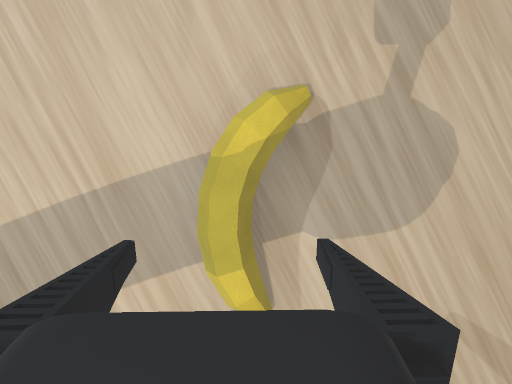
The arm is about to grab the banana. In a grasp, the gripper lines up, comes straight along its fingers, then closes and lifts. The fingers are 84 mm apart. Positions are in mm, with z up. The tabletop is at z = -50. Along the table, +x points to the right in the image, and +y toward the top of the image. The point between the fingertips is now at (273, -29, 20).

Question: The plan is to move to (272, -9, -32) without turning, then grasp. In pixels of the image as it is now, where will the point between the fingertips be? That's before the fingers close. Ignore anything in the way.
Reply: (229, 199)

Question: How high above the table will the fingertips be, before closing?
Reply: 18 mm

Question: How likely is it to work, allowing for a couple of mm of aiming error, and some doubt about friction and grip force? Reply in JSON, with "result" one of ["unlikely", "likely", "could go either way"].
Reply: {"result": "could go either way"}

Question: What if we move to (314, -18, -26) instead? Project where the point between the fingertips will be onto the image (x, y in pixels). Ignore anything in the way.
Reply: (300, 214)

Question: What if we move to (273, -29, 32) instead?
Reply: (225, 255)

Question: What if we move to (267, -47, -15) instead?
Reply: (220, 267)

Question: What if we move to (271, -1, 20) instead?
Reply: (223, 190)

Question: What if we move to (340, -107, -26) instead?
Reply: (342, 360)

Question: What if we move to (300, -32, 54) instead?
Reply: (295, 276)

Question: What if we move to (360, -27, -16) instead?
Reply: (383, 232)

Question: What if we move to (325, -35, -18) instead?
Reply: (320, 244)
